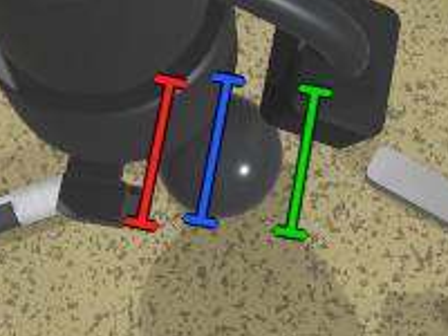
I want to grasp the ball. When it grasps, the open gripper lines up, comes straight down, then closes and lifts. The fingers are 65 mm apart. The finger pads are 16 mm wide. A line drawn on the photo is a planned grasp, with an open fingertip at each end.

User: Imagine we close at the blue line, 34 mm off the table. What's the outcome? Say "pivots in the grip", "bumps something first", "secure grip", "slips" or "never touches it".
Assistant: secure grip
